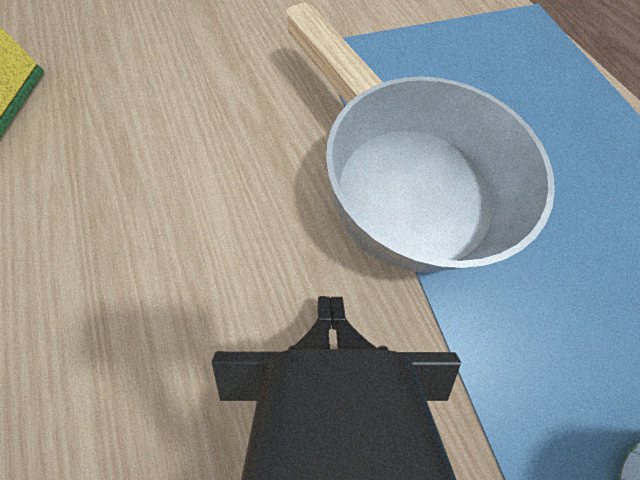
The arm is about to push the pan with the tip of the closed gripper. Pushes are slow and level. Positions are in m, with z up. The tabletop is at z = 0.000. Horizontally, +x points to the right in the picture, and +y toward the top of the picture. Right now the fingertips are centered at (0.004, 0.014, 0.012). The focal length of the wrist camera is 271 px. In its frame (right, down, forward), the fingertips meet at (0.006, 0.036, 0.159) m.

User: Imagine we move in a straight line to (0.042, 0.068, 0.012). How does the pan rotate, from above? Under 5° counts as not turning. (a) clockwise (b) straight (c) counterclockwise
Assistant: b

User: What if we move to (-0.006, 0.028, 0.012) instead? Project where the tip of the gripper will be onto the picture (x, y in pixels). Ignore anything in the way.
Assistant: (314, 277)
